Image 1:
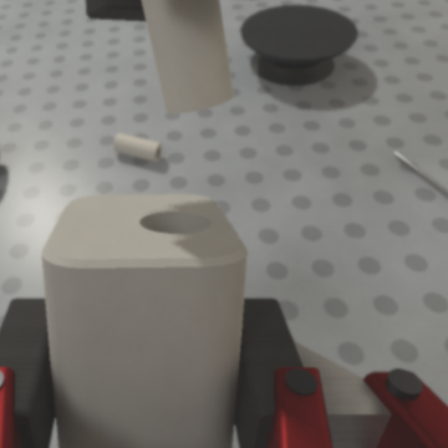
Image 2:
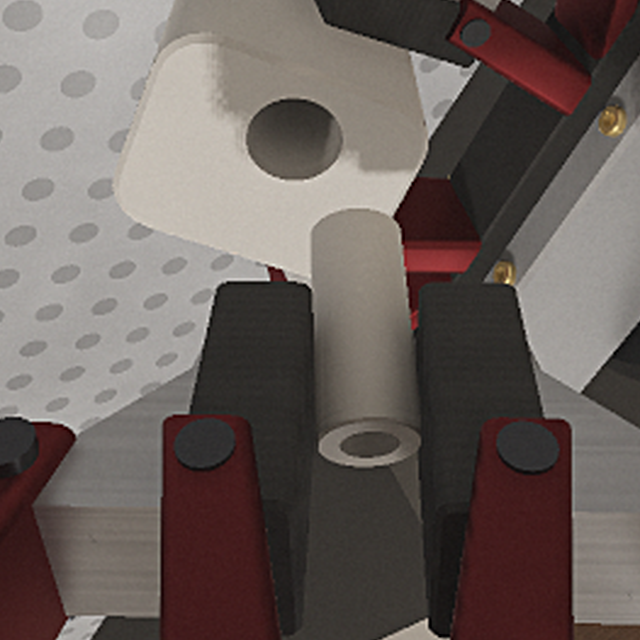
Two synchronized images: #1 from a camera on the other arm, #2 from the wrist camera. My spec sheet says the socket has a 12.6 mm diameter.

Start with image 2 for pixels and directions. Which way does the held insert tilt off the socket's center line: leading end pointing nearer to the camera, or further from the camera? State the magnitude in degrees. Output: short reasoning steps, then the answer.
Leading end at (355, 236)
20 mm back along its center line: (367, 405)
If it were straight, that would be at (365, 370)
The difference has a component of 40.2 px further from the camera
At about 7.61 px/mm, that's 40.2 / 7.61 = 5.3 mm
Its rear end leans asin(5.3 / 20) = 15° that way, so its leading end points nearer to the camera
Answer: 15° nearer
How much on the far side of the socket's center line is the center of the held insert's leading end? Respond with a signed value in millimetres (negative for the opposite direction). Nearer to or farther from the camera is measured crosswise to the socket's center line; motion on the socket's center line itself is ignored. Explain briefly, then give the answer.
Image 2: leading end at (355, 236), socket at (294, 140)
Image 1: leading end at (199, 102), socket at (175, 221)
Let g be the gap along the axis, d the offset away from image 2's camera, and s the offset to the right in image 2
s ≈ 7.0 mm
In image 2 it looks 10.4 mm out along the axis: 0.52 g + 0.85 d - 0.05 s = 10.4
In image 1 it looks 17.5 mm out along the axis: 0.95 g - 0.15 d - 0.27 s = 17.5
Solving: g = 20.4 mm, d = 0.1 mm
Answer: 0.1
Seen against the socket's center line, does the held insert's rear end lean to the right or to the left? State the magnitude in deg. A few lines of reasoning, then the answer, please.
Leading end at (355, 236)
20 mm back along its center line: (367, 405)
If it were straight, that would be at (365, 370)
The difference has a component of 2.8 px to the right
At about 10.78 px/mm, that's 2.8 / 10.78 = 0.3 mm
Its rear end leans asin(0.3 / 20) = 1° that way, so its leading end points to the left
Answer: 1° right
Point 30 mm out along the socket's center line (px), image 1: (178, 35)
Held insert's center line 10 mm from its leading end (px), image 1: (185, 29)
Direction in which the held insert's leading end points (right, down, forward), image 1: [0.24, 0.87, 0.44]
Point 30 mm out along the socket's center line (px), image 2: (289, 294)
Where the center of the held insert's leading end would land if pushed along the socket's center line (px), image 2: (348, 141)
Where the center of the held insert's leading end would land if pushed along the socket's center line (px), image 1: (194, 234)
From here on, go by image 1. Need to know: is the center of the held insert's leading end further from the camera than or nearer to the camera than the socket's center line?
Nearer
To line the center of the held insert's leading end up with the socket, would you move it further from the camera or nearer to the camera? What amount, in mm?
6.2 mm further
